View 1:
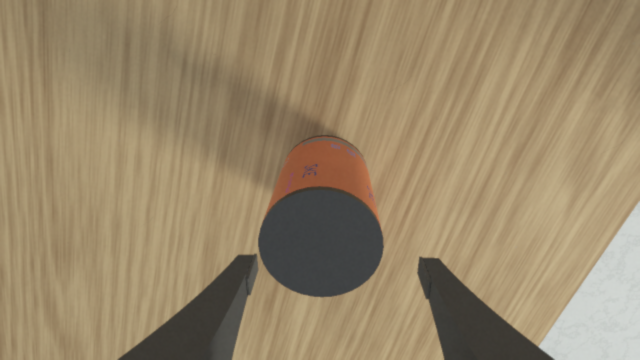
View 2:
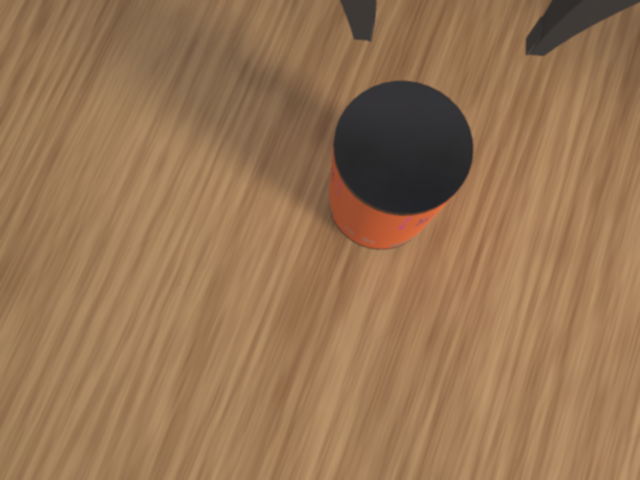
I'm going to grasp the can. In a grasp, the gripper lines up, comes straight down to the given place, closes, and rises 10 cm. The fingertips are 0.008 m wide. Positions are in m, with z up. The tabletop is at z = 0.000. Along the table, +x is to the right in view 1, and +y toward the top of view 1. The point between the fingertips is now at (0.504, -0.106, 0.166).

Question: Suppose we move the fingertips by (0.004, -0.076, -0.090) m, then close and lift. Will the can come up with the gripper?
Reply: No
